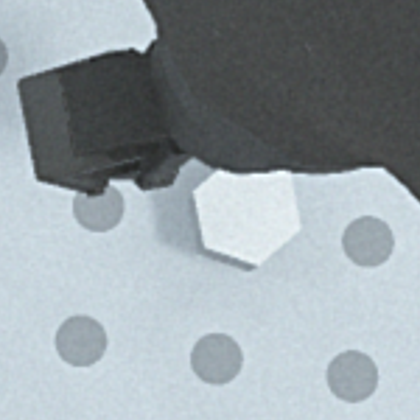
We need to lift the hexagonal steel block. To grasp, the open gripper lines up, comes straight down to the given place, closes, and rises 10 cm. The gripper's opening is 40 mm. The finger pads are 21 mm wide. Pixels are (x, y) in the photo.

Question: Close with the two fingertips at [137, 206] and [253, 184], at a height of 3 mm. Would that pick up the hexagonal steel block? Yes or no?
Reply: No
